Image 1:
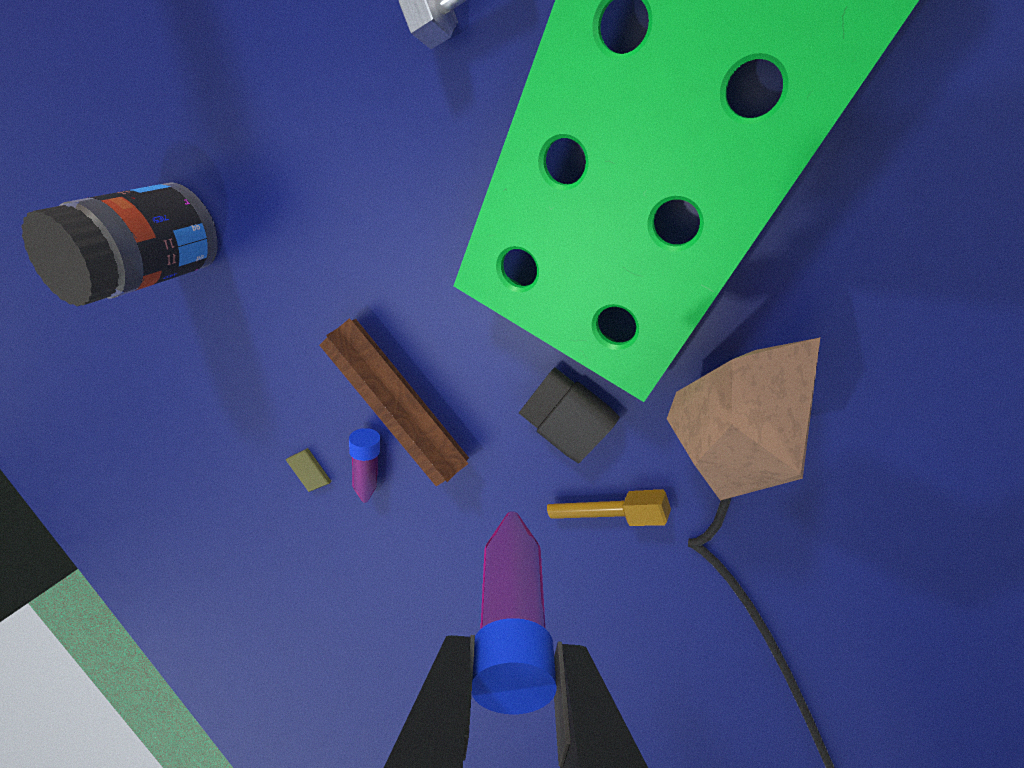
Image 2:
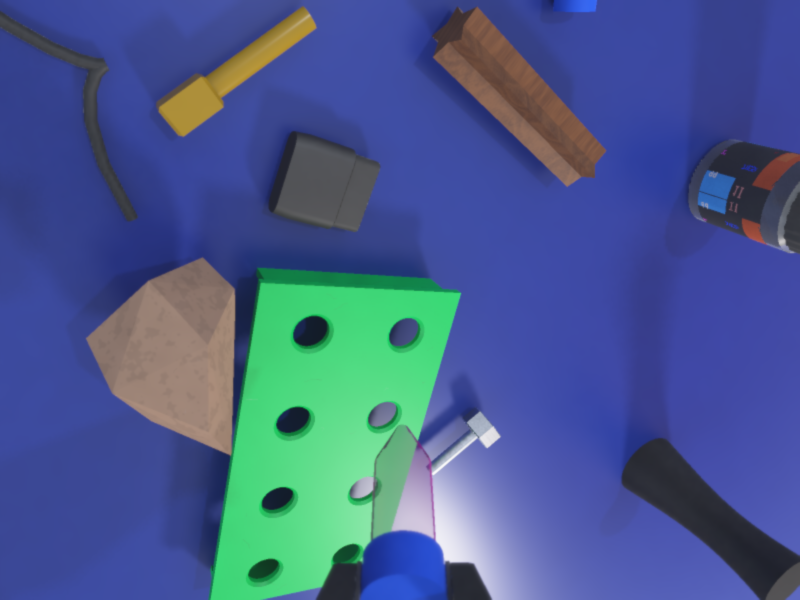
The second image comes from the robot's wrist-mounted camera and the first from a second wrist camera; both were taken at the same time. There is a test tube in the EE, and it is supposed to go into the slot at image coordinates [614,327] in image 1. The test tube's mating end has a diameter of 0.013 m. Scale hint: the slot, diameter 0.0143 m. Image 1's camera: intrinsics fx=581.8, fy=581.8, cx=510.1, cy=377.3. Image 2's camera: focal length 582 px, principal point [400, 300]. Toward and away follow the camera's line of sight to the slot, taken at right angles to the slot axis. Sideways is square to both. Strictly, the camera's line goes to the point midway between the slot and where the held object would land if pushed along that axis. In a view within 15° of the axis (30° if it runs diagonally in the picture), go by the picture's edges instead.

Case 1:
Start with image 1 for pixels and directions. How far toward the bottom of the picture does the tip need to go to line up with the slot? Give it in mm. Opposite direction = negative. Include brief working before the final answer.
Tip at [512, 516], slot at [614, 327]
Gap along the axis ≈ 83.0 mm
Pushed straight in, it lands at [608, 373]
Its miss has a component of 46.8 px toward the bottom of the picture
Scale that way ≈ 2.56 px/mm
Offset = 46.8 / 2.56 = 18.3 mm
Answer: -18.3

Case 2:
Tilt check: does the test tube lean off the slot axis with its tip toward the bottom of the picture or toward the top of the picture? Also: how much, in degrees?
Up, 1 degree

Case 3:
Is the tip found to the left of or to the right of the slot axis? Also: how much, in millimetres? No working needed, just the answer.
Left, 0.9 mm

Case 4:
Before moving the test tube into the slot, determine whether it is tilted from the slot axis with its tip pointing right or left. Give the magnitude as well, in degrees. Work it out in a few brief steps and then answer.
Tip at [512, 516]
30 mm back along its center line: [513, 620]
If it were straight, that would be at [451, 606]
The difference has a component of 58.9 px right
At about 4.66 px/mm, that's 58.9 / 4.66 = 12.6 mm
Its tail end leans asin(12.6 / 30) = 25° that way, so its tip points left
Answer: Left, 25 degrees
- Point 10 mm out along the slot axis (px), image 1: [606, 338]
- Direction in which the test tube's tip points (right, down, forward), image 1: [0.00, -0.50, 0.87]
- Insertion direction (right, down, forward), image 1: [0.42, -0.43, 0.80]
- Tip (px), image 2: [402, 429]
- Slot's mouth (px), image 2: [312, 334]
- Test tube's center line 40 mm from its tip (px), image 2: [403, 578]
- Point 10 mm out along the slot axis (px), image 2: [320, 347]
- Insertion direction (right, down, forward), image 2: [-0.42, -0.42, 0.80]
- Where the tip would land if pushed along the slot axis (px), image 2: [304, 291]
